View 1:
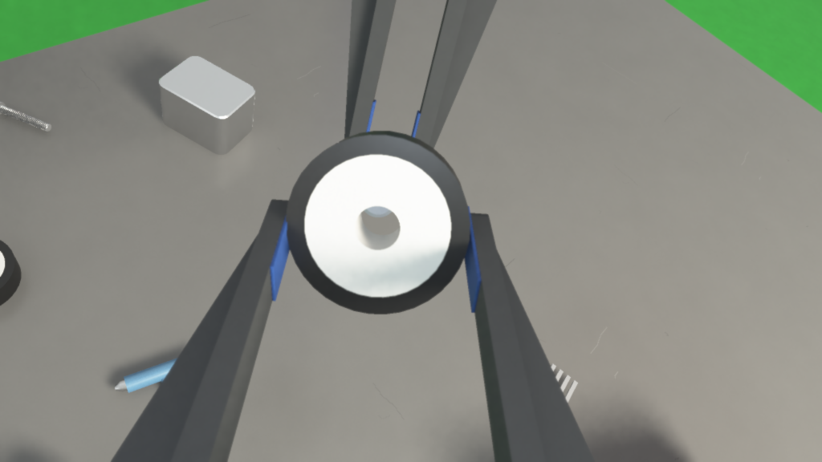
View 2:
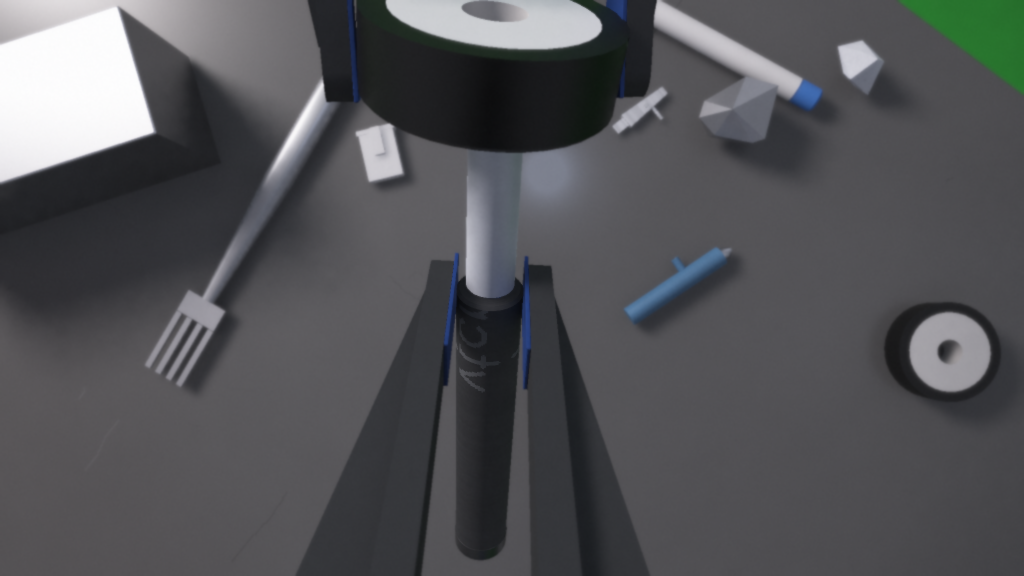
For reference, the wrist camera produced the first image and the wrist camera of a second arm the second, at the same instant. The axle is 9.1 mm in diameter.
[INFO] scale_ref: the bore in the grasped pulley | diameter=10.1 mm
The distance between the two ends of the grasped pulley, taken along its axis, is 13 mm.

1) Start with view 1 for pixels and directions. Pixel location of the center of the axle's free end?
(378, 200)

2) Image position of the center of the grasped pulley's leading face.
(382, 215)

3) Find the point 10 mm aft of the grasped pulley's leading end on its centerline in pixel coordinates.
(378, 224)

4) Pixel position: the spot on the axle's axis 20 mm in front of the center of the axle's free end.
(376, 219)

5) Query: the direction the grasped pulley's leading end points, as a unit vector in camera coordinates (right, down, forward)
[0.03, -0.24, 0.97]

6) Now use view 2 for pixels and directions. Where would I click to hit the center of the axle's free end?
(496, 121)

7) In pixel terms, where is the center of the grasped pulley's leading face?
(486, 96)

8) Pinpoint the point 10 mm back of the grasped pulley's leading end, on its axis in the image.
(493, 33)

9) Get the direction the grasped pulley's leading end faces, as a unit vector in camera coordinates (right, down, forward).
[-0.11, 0.79, 0.60]

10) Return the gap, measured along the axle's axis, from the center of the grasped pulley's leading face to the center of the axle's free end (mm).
3 mm

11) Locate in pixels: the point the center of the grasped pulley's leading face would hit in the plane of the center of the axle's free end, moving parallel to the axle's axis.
(486, 114)

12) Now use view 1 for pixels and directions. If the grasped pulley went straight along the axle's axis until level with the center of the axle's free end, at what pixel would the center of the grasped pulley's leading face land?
(382, 212)

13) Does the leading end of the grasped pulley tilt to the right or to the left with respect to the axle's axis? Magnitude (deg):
right, 3.8°

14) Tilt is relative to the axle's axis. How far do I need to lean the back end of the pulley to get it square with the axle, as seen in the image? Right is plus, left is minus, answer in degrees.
3.8°

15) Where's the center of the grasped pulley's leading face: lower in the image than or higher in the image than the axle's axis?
lower

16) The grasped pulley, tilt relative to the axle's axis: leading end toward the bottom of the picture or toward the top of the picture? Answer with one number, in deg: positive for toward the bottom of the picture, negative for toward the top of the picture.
0.4

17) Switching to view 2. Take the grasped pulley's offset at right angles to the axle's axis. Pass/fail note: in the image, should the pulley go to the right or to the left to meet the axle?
To the right

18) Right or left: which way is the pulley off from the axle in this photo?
It's off to the left.

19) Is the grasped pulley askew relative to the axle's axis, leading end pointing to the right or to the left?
left

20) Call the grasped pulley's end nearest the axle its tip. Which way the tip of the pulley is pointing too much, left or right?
It points too much to the left.
